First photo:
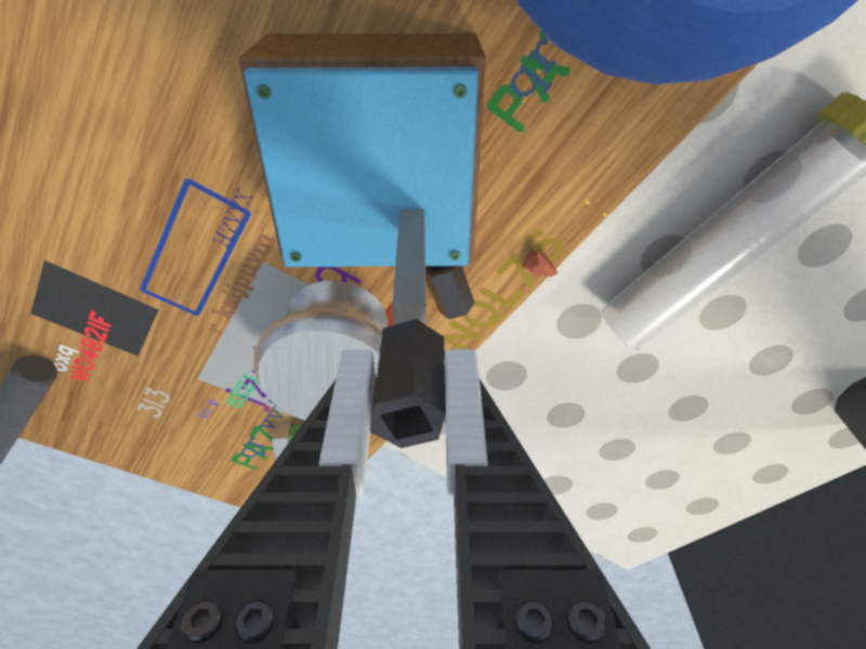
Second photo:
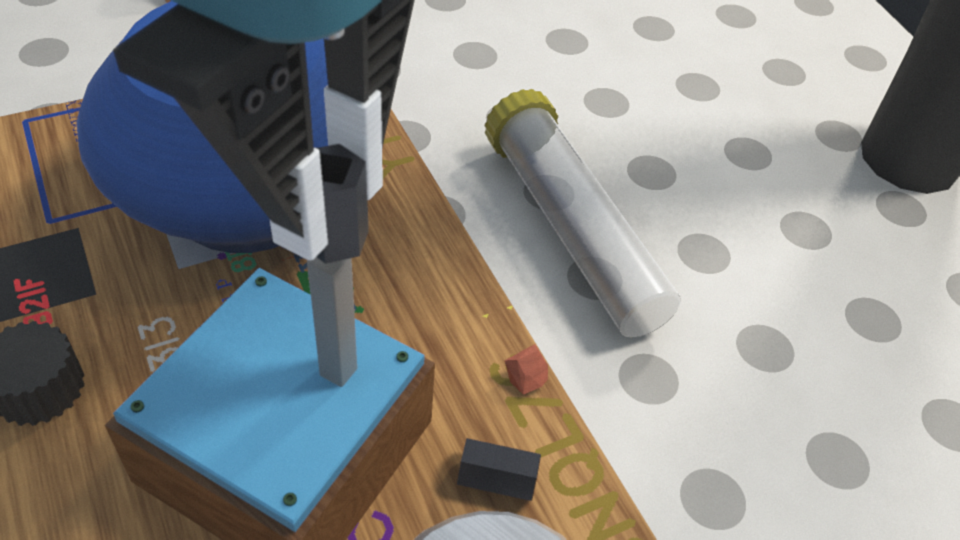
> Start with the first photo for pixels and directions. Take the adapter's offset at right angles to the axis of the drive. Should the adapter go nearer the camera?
Yes

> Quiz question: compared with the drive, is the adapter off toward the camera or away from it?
Away from it

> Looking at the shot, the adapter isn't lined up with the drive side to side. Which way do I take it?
Left

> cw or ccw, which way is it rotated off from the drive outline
ccw
